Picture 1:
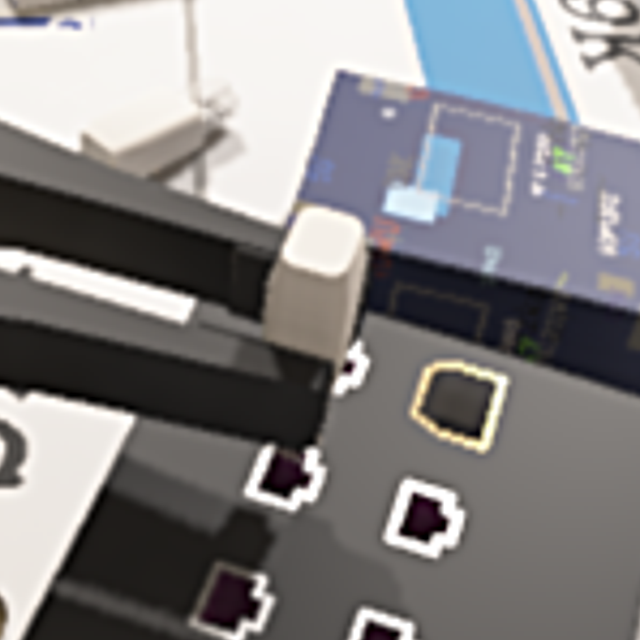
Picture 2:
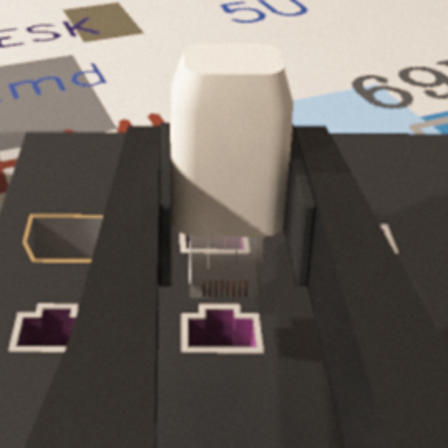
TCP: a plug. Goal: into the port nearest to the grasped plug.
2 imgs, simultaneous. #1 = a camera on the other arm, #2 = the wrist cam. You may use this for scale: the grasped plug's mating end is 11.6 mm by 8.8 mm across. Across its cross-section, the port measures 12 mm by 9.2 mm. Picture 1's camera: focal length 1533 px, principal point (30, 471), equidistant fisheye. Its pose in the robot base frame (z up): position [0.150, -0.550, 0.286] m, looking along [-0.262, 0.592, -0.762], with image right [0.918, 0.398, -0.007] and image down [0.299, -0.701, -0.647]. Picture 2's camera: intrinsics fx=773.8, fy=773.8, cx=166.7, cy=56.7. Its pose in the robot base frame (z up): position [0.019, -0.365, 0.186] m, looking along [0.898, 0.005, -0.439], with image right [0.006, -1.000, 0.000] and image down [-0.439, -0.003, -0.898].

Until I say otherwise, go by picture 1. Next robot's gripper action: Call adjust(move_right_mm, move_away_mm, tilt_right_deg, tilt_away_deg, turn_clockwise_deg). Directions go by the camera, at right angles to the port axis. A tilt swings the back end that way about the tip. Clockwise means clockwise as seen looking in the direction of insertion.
adjust(-0.1, 0.1, 0, 0, 0)
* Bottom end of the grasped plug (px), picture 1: (290, 432)
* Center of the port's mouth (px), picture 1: (282, 473)
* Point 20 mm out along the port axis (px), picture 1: (296, 395)
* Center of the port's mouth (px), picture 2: (221, 332)
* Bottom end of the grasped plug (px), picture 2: (223, 284)
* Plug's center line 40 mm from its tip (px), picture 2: (231, 78)
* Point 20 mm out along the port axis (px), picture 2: (224, 243)
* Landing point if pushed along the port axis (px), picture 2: (221, 332)
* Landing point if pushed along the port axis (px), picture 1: (282, 473)
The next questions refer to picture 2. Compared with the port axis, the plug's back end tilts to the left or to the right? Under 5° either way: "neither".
neither
